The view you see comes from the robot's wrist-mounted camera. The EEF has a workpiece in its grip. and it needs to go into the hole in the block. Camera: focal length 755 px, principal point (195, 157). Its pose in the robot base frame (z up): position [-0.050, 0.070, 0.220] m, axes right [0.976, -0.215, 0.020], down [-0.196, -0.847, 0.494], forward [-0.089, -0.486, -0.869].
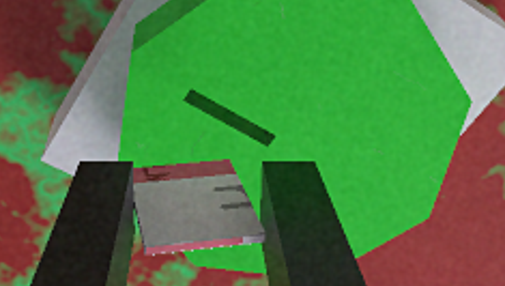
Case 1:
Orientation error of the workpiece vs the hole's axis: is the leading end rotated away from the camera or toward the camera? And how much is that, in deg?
Away, 1°

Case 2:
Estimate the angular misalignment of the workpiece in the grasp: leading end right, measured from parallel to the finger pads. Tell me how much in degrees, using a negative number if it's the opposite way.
-11

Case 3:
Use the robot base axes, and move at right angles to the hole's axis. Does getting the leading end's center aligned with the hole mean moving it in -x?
No

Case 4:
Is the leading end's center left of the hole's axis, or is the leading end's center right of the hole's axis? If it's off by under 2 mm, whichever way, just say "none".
Left

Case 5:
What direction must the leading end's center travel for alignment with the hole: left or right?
Right

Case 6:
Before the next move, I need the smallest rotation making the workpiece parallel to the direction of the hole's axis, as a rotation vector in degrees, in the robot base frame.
[0, -10, 0]

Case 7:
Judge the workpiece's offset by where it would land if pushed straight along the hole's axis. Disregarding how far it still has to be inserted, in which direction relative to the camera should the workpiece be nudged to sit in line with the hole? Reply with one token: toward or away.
toward

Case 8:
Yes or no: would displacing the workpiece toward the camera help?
Yes

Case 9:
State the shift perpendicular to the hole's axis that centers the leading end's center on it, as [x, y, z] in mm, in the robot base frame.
[13.3, -0.2, 0.0]

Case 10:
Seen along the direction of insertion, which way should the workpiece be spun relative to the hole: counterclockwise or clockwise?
It should be spun clockwise.
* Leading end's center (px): (178, 167)
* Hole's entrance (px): (230, 118)
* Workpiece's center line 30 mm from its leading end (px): (204, 238)
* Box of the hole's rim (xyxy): [182, 88, 276, 147]
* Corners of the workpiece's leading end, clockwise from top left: (127, 168), (229, 158), (229, 166), (127, 176)
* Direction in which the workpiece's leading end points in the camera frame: [-0.19, -0.46, 0.87]
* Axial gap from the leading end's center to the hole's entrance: 20 mm
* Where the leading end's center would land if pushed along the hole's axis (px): (178, 128)
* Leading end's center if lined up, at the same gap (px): (235, 156)
